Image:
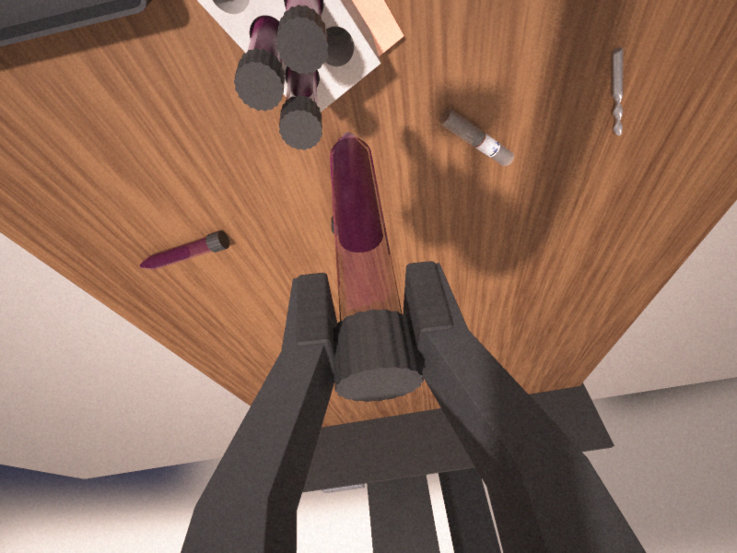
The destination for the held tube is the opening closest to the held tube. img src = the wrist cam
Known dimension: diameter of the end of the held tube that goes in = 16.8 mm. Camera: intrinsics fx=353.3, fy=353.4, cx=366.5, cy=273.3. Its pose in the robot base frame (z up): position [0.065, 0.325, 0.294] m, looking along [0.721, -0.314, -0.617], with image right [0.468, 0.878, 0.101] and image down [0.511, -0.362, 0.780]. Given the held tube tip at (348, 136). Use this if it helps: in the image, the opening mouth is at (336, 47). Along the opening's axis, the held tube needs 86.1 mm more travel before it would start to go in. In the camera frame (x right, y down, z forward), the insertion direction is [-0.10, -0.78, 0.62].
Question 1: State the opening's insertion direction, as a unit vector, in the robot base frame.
[0.00, 0.00, -1.00]
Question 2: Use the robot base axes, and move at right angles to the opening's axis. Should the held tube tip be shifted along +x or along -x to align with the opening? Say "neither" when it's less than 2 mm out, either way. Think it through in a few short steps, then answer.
Move right ≈ -0.4 mm, along [0.41, 0.91, 0.00]
Move to the far side ≈ -4.5 mm, along [0.91, -0.41, 0.00]
x: -0.4 × 0.41 + -4.5 × 0.91 = -4.3 mm
Answer: -x
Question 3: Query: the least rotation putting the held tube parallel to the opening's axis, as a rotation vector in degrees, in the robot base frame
[0, 0, 0]
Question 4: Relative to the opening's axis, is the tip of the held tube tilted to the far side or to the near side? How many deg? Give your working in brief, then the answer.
If it were straight, the held tube would be seen about 30° from end-on
It's seen about 30° from end-on
Its rear end leans 30 - 30 = 0°
Answer: 0°
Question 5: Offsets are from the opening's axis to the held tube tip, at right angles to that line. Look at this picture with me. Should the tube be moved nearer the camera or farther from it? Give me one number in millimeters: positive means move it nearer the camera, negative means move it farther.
+4.5 mm
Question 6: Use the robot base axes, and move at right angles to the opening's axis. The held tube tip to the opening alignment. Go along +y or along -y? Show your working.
Move right ≈ -0.4 mm, along [0.41, 0.91, 0.00]
Move to the far side ≈ -4.5 mm, along [0.91, -0.41, 0.00]
y: -0.4 × 0.91 + -4.5 × -0.41 = 1.5 mm
Answer: +y
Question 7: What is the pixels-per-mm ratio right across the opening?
1.8
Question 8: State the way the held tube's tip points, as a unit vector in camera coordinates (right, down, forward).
[-0.10, -0.78, 0.62]
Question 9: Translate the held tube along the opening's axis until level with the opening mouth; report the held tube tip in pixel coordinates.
(338, 55)
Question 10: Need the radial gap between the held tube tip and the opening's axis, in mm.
4.5
